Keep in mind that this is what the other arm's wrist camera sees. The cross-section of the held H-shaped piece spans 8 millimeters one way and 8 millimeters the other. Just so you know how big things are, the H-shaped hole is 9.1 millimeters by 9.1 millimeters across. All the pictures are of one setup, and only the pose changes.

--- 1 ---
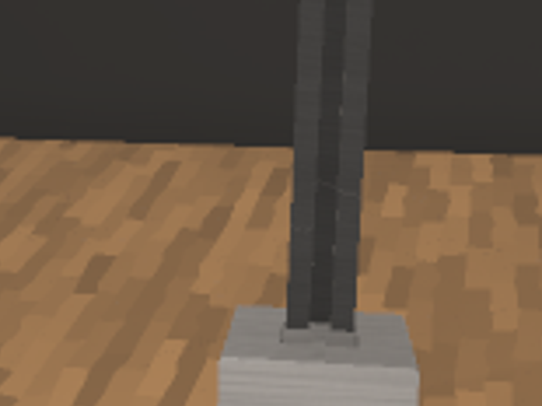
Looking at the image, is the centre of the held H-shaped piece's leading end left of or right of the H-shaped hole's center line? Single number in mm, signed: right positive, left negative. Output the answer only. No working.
0.0
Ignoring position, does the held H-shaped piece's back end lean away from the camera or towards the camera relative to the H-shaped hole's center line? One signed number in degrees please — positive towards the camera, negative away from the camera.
0.0
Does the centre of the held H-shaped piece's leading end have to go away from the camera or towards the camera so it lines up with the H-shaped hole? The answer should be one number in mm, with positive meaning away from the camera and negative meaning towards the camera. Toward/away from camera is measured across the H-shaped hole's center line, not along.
0.0
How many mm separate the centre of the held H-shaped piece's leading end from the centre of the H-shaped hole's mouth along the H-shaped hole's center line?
1.7 mm

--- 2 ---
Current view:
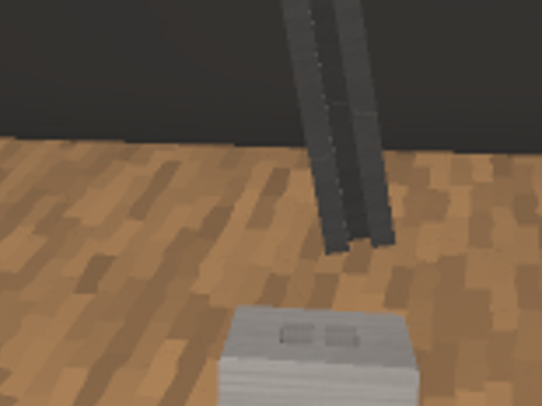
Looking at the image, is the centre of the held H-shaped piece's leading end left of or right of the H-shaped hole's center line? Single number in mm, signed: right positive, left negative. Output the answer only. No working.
4.0
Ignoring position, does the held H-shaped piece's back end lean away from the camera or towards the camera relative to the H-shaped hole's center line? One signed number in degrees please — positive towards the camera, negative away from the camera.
14.5
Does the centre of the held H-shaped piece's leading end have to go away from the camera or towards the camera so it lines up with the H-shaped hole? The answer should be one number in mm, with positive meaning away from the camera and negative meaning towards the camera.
1.8
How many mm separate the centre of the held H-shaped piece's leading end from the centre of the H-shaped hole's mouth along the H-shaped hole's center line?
12.7 mm

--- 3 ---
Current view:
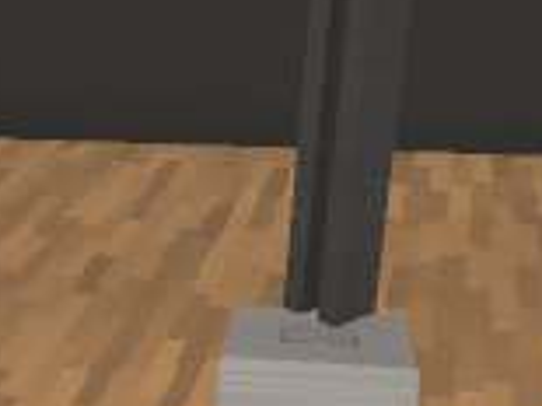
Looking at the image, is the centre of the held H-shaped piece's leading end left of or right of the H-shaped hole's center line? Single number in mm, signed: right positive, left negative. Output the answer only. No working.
1.0
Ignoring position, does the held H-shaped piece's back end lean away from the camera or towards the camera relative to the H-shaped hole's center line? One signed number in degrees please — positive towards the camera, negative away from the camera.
4.3
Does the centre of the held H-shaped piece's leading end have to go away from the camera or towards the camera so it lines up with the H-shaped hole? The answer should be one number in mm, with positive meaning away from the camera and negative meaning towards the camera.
-0.8
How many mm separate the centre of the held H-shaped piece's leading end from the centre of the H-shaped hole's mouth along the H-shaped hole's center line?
2.8 mm

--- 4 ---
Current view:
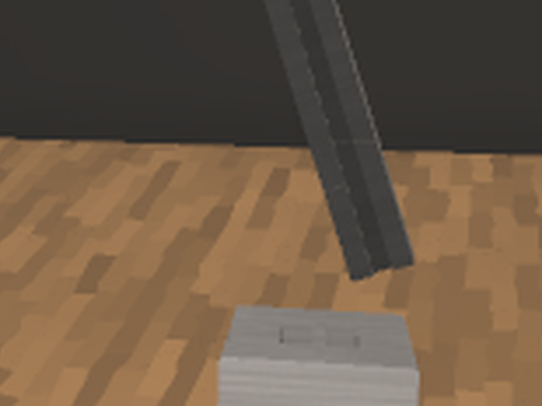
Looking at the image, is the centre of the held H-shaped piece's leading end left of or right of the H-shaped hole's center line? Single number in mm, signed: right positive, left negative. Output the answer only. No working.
7.4
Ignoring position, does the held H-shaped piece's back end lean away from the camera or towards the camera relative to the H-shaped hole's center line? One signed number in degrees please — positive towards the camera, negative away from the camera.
-5.6
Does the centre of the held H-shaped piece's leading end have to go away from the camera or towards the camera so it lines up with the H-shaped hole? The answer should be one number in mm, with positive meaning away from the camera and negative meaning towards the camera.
-7.0
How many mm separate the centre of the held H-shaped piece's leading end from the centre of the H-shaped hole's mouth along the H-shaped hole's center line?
6.8 mm

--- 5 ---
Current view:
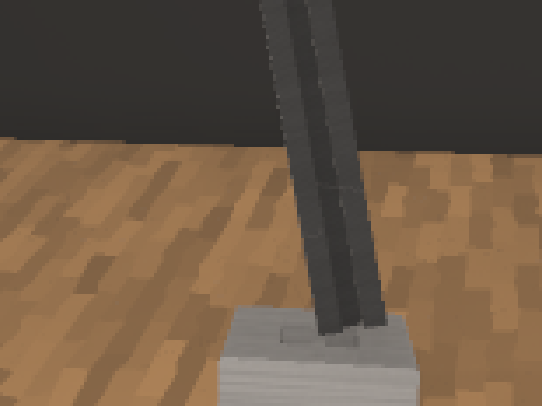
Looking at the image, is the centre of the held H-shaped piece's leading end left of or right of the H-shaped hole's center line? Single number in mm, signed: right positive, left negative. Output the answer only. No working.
3.7
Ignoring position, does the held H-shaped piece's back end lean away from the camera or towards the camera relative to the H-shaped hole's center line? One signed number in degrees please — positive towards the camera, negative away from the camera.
-5.5
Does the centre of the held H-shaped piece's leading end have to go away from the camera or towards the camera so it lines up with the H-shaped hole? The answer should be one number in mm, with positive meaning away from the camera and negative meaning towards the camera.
0.5
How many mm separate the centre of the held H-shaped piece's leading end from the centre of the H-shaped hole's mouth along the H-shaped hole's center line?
1.6 mm

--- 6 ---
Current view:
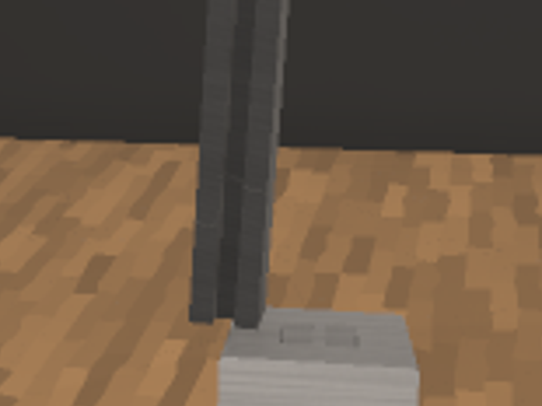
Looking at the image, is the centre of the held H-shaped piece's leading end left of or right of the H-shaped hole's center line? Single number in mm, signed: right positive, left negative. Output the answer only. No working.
-10.9
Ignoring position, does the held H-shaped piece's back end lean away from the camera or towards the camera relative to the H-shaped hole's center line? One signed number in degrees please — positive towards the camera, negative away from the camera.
2.1
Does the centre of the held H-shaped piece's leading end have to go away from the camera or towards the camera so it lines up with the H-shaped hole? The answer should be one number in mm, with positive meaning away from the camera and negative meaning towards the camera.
1.8
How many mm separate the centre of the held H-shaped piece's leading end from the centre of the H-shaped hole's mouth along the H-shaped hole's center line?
2.3 mm
